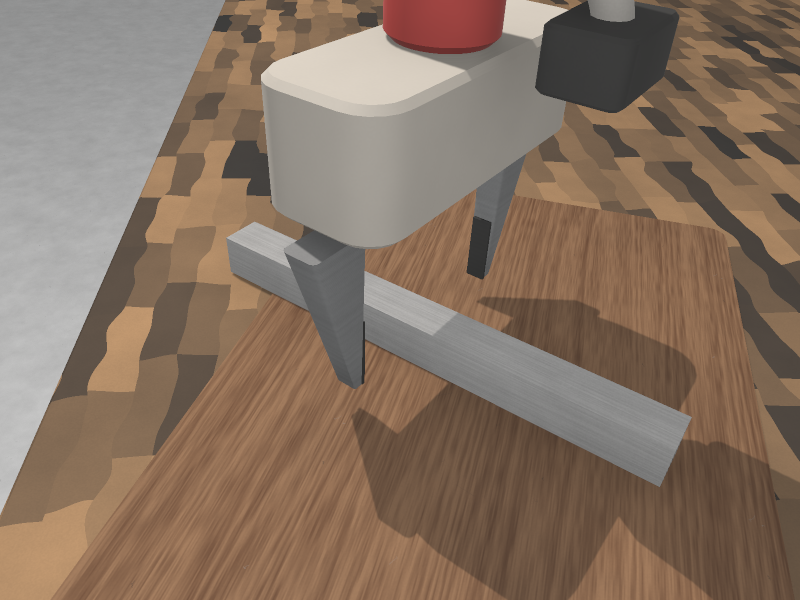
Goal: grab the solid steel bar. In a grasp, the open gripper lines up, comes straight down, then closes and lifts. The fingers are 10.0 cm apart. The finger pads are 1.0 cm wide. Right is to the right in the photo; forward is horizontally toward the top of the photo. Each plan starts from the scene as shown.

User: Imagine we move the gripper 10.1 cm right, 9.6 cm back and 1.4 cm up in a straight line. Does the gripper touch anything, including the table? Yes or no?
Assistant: No

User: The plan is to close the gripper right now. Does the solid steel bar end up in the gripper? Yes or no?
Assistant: Yes
